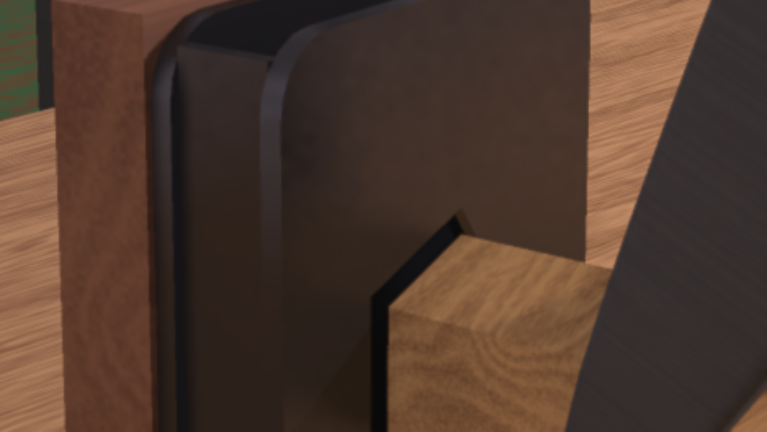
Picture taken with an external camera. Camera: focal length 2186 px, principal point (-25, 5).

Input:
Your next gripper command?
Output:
It's lined up and straight, so push it straight in.
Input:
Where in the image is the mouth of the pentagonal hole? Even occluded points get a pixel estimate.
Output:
(436, 344)
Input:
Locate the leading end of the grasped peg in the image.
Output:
(441, 345)
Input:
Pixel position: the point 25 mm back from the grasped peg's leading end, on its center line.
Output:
(580, 383)
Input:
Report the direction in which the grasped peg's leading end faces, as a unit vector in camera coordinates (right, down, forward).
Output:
[-0.71, -0.12, 0.70]
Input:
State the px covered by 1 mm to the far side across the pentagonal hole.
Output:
3.3
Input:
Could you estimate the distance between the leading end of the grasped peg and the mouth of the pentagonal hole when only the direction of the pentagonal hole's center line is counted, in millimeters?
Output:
0.9
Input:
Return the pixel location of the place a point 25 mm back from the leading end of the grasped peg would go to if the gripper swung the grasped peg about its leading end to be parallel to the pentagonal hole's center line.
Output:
(580, 383)
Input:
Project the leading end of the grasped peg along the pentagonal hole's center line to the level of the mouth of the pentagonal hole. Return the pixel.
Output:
(436, 344)
